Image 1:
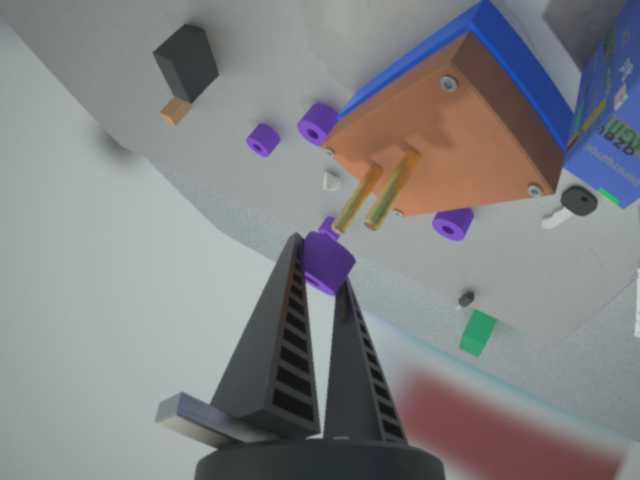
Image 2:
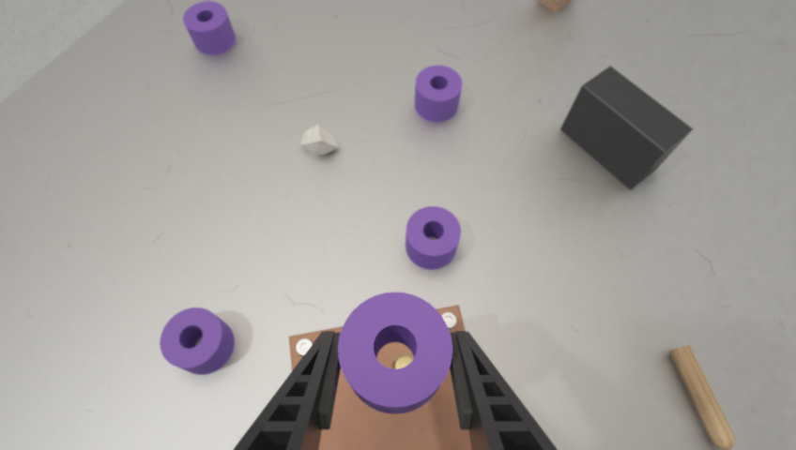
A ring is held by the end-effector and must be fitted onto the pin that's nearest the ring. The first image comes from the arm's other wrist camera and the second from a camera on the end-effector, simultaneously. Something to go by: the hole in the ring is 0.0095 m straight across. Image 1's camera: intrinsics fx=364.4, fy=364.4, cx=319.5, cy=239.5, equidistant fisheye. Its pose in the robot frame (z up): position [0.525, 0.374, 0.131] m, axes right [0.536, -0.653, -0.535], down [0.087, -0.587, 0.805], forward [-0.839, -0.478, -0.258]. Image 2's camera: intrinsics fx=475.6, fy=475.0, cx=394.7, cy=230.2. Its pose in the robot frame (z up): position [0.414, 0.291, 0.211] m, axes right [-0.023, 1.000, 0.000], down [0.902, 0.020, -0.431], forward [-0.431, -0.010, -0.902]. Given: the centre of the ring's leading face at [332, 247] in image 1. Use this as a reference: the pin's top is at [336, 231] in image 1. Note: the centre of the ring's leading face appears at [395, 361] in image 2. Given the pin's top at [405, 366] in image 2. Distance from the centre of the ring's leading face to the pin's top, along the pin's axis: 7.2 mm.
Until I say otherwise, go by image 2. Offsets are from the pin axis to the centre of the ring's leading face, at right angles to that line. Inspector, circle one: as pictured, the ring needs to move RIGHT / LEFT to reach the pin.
Right
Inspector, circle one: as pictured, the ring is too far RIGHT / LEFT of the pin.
Left
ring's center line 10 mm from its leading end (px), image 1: [320, 266]
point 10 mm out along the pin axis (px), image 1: [324, 249]
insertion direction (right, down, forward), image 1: [0.53, -0.80, 0.26]
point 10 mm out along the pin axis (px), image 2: [406, 359]
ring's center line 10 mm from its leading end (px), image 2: [395, 353]
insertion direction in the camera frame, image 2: [0.00, 0.43, 0.90]
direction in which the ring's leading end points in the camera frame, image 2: [0.00, 0.43, 0.90]
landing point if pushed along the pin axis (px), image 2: [395, 366]
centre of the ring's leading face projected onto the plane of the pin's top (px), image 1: [340, 234]
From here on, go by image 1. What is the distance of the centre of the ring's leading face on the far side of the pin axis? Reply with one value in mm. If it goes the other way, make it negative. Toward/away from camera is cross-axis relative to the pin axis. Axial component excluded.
+1.4
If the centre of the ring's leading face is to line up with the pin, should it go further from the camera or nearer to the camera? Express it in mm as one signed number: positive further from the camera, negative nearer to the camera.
-1.4
